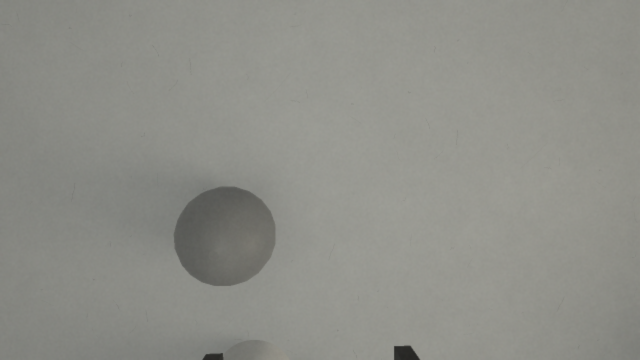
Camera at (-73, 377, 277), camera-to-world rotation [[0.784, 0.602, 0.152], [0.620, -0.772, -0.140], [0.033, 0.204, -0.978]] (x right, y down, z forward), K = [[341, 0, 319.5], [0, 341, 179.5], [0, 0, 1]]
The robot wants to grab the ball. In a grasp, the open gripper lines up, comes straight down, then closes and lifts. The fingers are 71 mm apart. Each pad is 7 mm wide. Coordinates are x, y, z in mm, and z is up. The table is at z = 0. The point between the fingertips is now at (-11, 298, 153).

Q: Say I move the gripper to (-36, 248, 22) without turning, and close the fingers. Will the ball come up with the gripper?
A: No

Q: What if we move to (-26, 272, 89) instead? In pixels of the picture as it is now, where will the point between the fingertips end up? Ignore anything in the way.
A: (262, 298)

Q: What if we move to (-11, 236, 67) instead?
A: (254, 329)

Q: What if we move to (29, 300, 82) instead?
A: (360, 307)

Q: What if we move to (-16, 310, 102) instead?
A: (315, 271)
